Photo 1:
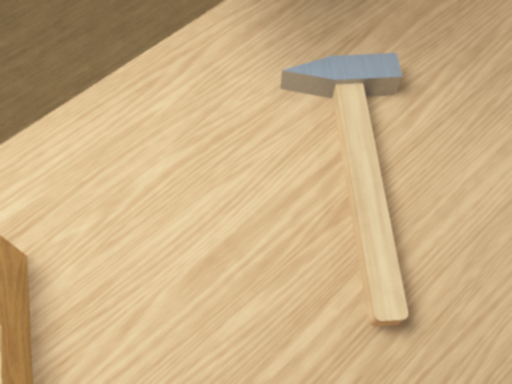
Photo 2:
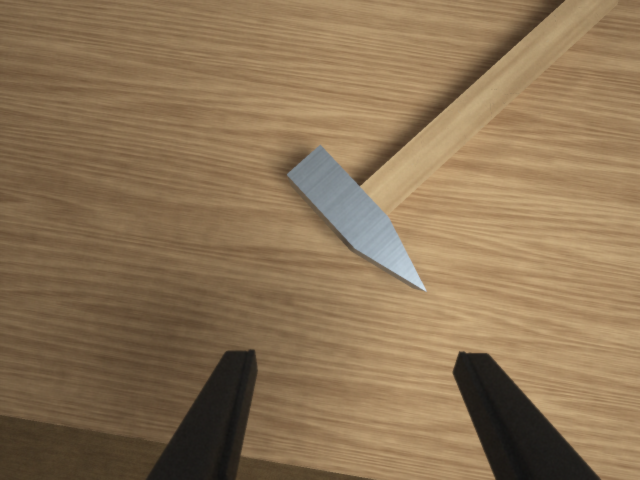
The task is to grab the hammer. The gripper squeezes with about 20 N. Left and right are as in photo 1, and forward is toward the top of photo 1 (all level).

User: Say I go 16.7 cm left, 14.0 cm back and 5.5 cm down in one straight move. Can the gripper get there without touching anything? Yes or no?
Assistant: Yes
